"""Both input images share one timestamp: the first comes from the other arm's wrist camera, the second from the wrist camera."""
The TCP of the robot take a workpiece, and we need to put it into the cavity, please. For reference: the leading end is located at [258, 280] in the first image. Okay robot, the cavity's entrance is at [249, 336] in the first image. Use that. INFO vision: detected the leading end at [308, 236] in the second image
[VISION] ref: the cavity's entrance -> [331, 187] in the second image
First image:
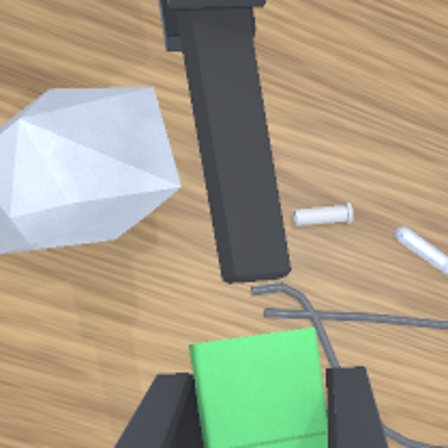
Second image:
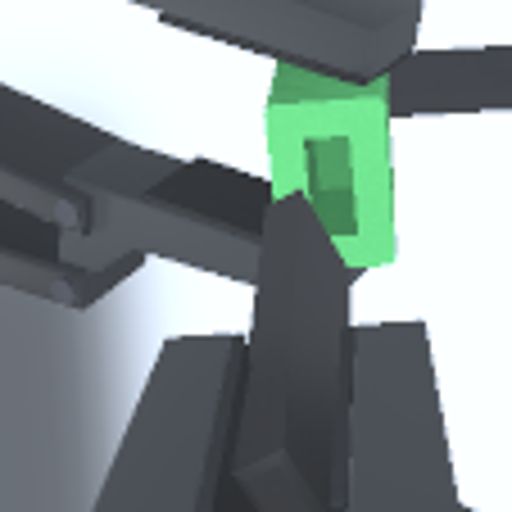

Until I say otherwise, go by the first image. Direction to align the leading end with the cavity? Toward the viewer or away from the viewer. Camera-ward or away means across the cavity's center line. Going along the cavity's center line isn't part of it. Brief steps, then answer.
The first image: leading end at [258, 280], cavity at [249, 336]
The second image: leading end at [308, 236], cavity at [331, 187]
Let g be the gap along the axis, d the offset away from the first image's camera, and s the offset to the right in the first image
s ≈ 3.4 mm
In the first image it looks 11.3 mm out along the axis: 1.0 g = 11.3
In the second image it looks -2.5 mm across the axis (right is positive): 1.0 d + 0.03 s = -2.5
Solving: g = 11.3 mm, d = -2.6 mm
Answer: away
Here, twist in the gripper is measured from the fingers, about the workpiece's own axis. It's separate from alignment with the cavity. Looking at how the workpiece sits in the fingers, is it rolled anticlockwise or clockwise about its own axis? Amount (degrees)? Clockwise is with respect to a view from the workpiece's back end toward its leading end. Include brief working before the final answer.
Across its leading end, its midline runs from [233, 282] to [281, 278]
Square in the fingers, that would run from [229, 284] to [286, 276]
So it's rolled about 24° anticlockwise
Answer: 24° anticlockwise
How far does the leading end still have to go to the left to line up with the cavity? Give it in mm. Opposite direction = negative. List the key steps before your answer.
Leading end at [258, 280], cavity at [249, 336]
Gap along the axis ≈ 11.3 mm
Pushed straight in, it lands at [265, 333]
Its miss has a component of 16.0 px to the right
Scale that way ≈ 4.67 px/mm
Offset = 16.0 / 4.67 = 3.4 mm
Answer: 3.4
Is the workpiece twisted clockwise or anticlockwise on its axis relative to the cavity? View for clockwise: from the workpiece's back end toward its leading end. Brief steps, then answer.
Across its leading end, its midline runs from [233, 282] to [281, 278]
Matched to the cavity, that would run from [229, 284] to [286, 276]
So it's rolled about 24° anticlockwise
Answer: anticlockwise
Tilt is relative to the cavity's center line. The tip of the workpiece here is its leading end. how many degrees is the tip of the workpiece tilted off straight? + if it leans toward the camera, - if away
+2°
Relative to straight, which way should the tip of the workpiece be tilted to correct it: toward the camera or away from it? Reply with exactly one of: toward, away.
away
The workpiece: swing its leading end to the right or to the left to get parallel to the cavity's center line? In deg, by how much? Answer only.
1° left
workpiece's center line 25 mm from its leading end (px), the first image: [237, 160]
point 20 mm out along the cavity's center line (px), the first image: [236, 242]
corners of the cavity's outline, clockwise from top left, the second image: [303, 139], [349, 135], [357, 234], [313, 237]
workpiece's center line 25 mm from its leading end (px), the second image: [305, 306]
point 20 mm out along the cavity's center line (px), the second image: [326, 238]
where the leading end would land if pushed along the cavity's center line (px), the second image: [312, 208]
